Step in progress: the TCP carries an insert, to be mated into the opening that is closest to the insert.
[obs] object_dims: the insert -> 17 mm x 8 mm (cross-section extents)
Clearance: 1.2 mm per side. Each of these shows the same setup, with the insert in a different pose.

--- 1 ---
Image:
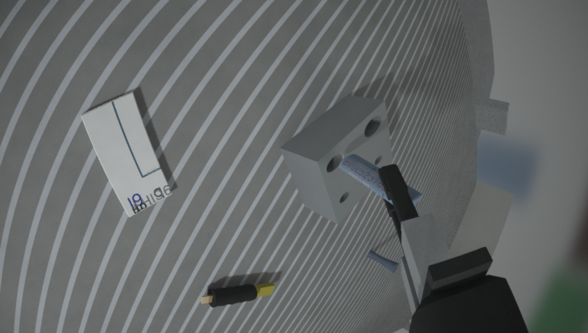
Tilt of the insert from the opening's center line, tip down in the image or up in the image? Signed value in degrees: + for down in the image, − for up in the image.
-10
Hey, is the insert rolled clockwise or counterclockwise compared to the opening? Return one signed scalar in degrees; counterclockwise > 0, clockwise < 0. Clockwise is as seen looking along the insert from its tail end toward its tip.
-1
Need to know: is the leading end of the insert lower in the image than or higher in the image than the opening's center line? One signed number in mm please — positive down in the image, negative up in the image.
-4.3
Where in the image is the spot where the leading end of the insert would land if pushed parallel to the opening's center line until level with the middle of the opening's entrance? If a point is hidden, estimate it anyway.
[336, 157]
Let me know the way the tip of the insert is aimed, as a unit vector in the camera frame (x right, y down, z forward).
[-0.50, -0.40, 0.77]

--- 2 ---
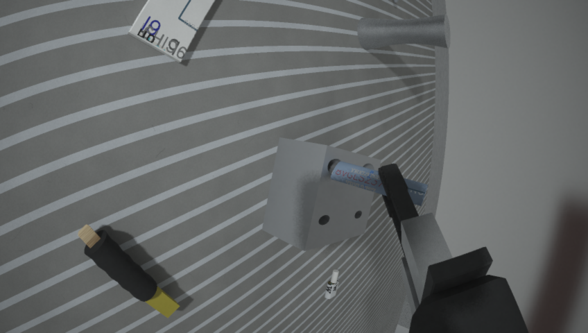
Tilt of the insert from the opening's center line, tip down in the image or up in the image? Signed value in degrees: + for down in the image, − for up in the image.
-2
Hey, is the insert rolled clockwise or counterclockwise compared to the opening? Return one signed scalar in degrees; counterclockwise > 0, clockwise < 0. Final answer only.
43
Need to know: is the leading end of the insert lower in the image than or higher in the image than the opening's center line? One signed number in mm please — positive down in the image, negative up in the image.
2.0
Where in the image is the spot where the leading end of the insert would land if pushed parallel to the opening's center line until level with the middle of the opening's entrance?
[334, 169]
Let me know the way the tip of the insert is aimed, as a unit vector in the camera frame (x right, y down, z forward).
[-0.82, -0.24, 0.52]

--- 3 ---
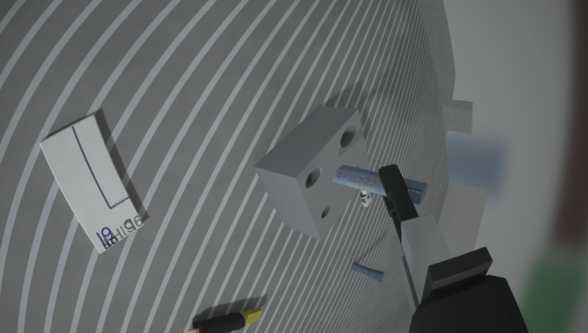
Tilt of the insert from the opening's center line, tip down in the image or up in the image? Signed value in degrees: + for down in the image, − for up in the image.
-1
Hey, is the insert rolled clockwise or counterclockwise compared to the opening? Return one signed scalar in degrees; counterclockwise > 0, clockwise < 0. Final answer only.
-1
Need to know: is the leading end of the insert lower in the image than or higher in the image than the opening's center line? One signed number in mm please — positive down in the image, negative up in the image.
-6.8
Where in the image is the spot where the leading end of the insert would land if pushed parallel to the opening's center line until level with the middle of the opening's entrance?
[320, 169]
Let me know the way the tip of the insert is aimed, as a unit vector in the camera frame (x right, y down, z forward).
[-0.74, -0.18, 0.64]

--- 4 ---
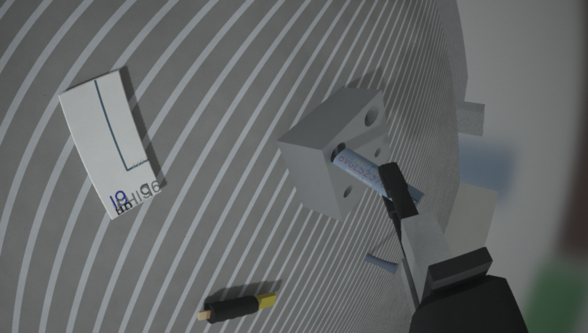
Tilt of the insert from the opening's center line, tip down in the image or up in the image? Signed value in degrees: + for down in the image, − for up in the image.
-17
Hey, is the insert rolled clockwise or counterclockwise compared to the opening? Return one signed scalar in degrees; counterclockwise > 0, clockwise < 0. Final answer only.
0
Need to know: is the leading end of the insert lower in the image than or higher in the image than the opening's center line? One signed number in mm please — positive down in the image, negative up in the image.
2.0
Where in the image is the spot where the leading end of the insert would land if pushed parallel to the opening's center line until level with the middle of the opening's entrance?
[336, 154]
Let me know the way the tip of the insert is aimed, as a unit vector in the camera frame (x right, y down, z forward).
[-0.69, -0.48, 0.55]

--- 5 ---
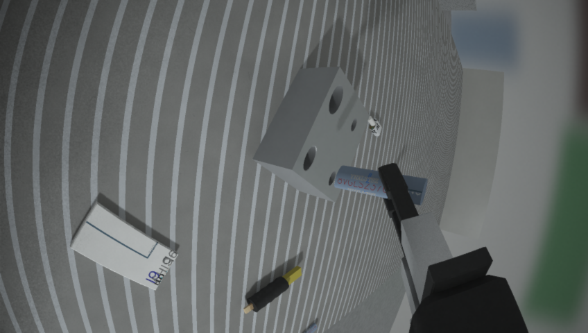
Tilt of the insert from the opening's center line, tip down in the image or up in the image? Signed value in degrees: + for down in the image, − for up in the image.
3
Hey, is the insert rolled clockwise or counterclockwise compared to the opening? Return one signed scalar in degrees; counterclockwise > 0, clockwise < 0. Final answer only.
-3
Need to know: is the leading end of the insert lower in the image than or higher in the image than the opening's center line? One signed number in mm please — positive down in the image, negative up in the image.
7.8
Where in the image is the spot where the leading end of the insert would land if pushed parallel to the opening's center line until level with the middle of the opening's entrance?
[313, 169]
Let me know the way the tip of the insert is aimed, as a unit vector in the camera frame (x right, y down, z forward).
[-0.74, -0.13, 0.66]
